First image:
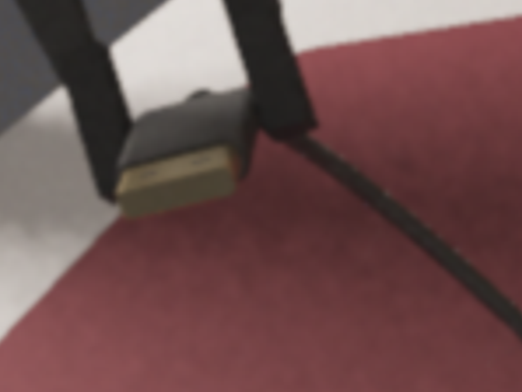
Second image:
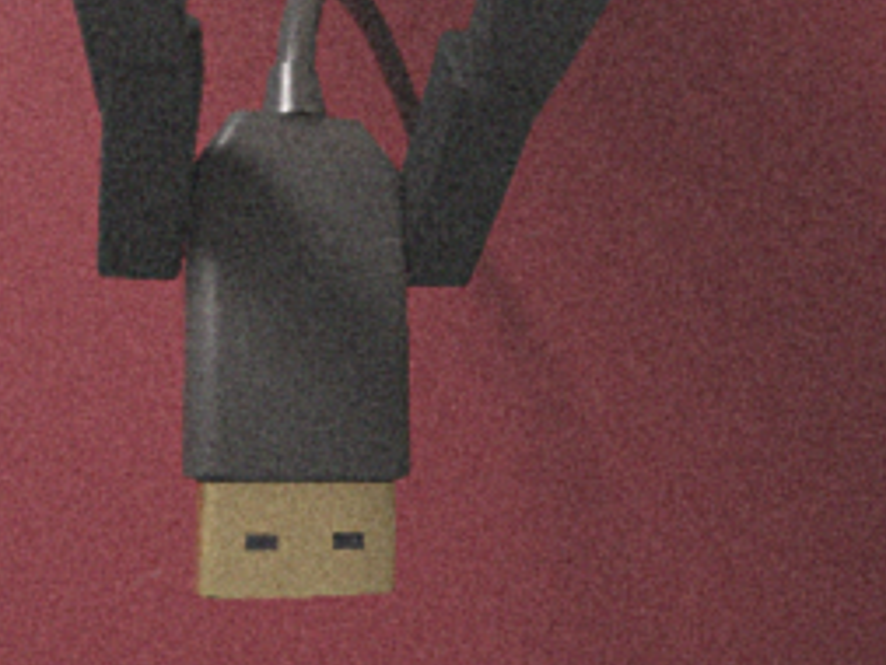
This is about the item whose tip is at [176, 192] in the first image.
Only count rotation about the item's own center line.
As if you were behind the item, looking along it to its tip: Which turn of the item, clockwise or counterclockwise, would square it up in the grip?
Clockwise
